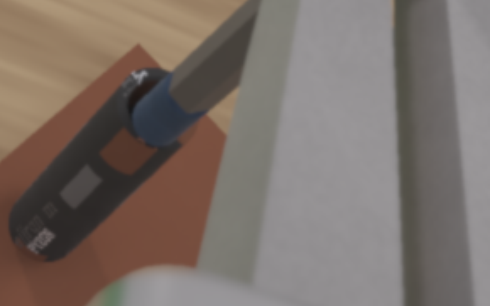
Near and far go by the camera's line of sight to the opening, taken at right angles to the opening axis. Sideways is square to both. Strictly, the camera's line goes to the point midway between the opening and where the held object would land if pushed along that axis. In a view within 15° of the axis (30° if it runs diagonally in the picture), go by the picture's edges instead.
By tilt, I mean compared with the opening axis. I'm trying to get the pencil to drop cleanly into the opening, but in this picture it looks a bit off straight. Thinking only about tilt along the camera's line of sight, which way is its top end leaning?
Toward the camera
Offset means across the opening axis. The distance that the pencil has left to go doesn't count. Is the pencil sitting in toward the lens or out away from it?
in
